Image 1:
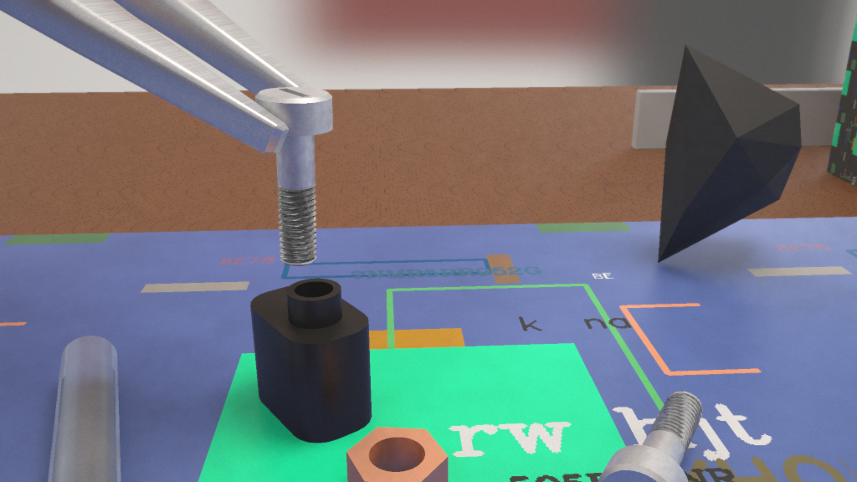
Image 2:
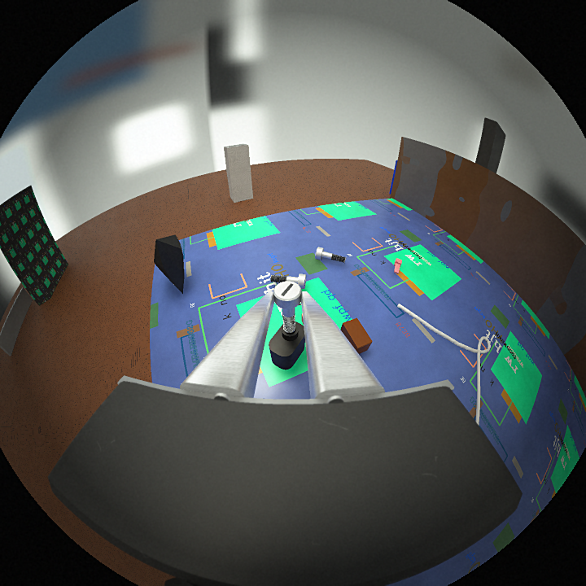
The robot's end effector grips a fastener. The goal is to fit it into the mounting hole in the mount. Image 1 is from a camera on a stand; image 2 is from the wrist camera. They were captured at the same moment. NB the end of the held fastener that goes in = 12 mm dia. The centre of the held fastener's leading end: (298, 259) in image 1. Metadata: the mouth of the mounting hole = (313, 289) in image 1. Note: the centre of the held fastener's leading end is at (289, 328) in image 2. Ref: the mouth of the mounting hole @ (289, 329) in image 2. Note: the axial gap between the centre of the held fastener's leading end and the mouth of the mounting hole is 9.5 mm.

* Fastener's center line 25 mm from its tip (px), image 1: (296, 185)
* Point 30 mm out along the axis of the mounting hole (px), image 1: (308, 201)
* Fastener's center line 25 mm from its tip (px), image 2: (288, 312)
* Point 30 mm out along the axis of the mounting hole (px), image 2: (289, 311)
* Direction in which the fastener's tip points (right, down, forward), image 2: [0.02, 0.71, 0.71]
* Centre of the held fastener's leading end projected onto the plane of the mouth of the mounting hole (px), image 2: (289, 333)
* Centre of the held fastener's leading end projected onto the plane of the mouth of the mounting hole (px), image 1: (300, 286)
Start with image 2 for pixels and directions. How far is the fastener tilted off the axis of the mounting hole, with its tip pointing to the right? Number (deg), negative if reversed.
1
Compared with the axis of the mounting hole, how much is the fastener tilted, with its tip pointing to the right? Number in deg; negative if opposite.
1
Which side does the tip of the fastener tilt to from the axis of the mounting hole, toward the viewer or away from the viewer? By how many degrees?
2° toward
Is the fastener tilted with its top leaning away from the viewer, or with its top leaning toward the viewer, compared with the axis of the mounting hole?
Away
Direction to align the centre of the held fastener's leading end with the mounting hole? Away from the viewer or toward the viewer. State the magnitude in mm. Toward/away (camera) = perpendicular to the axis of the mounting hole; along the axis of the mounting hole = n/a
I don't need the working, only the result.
5.3 mm away
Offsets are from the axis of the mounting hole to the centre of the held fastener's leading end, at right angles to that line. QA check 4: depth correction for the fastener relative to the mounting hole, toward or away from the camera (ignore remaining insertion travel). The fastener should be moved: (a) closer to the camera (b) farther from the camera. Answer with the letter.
b
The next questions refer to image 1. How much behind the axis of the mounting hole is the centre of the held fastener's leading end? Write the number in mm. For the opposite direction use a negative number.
3.0
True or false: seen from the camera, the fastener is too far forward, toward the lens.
False
